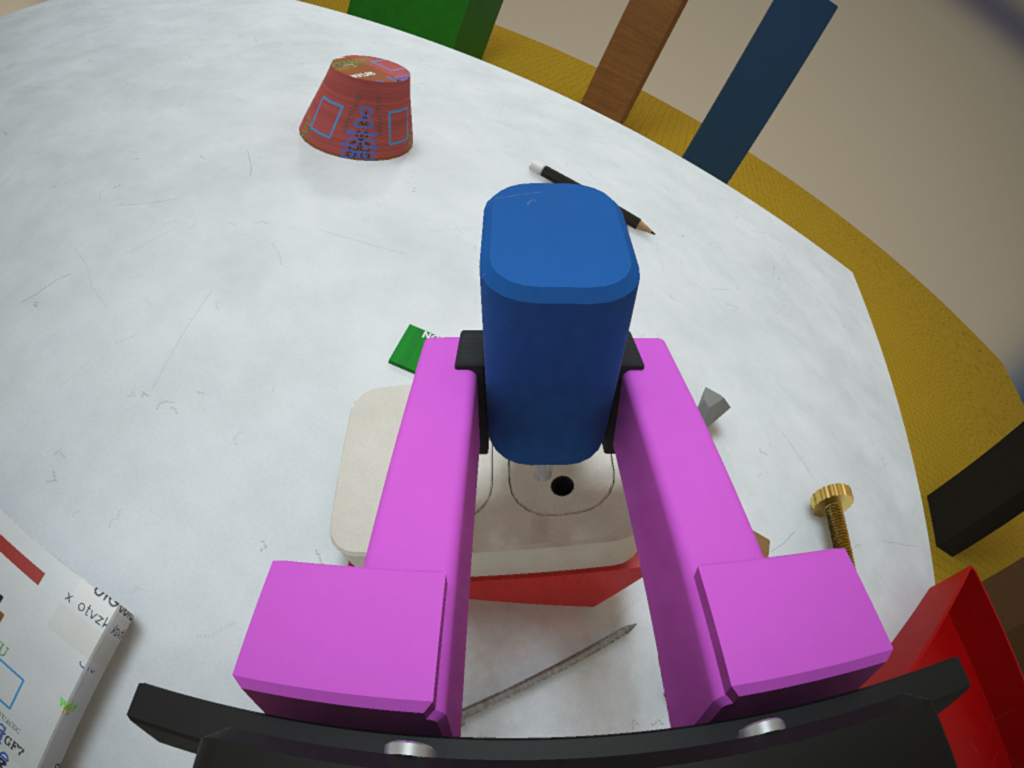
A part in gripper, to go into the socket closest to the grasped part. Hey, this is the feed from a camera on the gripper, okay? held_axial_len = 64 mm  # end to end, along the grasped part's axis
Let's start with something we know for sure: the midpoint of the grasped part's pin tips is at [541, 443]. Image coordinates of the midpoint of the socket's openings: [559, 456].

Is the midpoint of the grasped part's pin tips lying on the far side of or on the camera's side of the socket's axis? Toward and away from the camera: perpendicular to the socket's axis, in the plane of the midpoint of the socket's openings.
camera's side
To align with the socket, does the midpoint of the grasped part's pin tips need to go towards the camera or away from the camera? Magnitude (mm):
4.3 mm away
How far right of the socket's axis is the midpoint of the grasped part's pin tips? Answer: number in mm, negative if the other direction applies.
-4.4
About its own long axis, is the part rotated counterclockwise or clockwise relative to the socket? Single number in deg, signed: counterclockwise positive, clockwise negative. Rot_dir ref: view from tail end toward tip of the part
-1
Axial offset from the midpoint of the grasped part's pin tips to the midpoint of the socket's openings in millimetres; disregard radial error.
14.7 mm
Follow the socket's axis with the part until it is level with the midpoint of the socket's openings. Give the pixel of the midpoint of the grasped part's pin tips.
[546, 471]
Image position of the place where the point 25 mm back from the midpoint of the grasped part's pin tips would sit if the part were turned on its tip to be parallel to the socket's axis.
[531, 380]
